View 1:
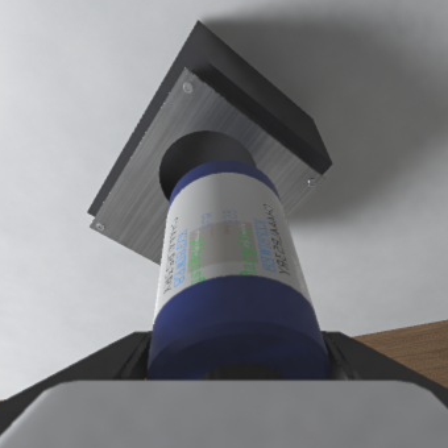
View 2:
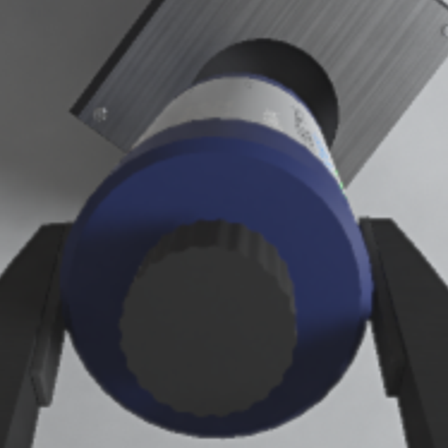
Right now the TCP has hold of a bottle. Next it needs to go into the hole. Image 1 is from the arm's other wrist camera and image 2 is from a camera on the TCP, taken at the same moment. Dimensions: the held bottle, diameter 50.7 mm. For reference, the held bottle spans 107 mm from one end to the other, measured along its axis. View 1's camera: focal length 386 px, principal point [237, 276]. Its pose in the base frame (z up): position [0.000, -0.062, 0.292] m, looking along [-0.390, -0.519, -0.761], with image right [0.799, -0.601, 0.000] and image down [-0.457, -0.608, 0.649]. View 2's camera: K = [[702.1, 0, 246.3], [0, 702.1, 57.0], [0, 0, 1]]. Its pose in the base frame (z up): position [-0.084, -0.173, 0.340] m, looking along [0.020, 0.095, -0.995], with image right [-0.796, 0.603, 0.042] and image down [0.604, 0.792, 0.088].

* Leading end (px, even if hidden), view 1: [225, 211]
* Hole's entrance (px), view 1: [208, 180]
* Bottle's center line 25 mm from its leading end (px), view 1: [227, 242]
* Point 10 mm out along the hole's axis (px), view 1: [207, 189]
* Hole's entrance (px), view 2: [262, 115]
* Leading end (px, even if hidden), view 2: [237, 157]
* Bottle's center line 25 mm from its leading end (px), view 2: [233, 180]
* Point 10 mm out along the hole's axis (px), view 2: [264, 120]
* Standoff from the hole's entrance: 41 mm
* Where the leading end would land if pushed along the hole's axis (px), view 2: [234, 130]
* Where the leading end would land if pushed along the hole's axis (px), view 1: [226, 171]

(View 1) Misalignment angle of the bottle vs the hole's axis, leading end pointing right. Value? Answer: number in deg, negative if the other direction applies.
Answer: -3.8

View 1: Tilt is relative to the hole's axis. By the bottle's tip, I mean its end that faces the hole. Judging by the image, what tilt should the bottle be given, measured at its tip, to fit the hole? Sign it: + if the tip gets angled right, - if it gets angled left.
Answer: 3.8°

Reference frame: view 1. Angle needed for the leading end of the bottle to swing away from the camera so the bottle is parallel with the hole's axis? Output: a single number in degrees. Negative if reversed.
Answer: -0.6

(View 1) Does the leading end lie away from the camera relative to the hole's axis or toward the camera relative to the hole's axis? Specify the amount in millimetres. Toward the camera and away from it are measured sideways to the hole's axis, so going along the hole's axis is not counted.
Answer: 6 mm toward

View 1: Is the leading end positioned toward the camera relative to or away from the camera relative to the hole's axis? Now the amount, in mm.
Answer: 6 mm toward
